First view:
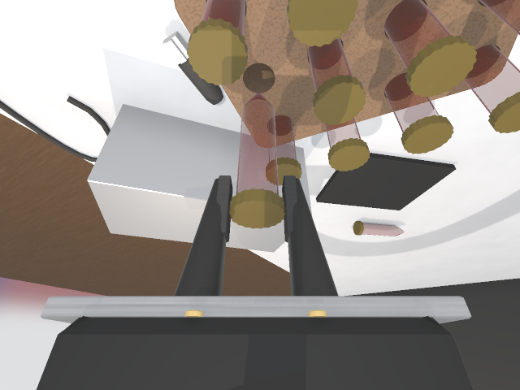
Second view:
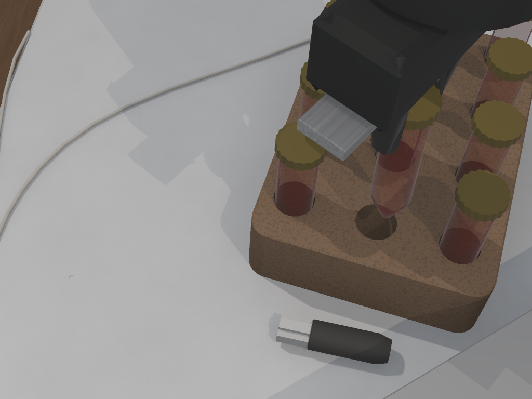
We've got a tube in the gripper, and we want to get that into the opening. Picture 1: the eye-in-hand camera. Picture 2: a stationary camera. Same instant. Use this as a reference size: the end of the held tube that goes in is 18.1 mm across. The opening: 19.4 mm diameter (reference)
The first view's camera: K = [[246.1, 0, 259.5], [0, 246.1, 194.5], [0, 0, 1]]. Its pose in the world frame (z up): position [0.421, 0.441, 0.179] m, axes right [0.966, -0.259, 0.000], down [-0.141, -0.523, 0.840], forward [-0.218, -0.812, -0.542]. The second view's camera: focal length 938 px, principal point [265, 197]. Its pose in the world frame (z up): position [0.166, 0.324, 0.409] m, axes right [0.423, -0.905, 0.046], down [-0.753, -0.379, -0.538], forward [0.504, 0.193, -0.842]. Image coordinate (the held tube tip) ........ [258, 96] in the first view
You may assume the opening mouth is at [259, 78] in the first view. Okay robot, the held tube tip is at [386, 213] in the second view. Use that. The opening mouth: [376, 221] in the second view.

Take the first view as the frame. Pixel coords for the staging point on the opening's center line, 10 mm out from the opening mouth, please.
[258, 89]
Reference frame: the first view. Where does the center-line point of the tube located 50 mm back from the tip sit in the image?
[257, 158]
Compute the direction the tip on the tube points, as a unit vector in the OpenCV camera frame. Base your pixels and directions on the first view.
[0.00, -0.82, 0.57]
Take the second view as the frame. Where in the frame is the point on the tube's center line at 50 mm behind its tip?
[401, 147]
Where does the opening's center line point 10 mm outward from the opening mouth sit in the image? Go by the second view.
[379, 210]
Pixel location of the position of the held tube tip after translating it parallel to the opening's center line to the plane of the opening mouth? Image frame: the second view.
[382, 226]
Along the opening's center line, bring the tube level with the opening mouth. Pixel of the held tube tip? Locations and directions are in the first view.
[258, 84]
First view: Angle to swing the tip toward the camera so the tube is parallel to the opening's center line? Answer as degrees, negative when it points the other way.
2.0
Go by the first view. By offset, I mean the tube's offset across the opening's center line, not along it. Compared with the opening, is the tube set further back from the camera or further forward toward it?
Further back
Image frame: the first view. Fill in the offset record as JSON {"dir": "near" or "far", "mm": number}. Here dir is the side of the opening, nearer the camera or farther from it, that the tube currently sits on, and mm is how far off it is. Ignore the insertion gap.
{"dir": "far", "mm": 4}
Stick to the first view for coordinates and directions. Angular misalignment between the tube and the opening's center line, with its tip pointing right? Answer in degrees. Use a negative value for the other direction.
0.3
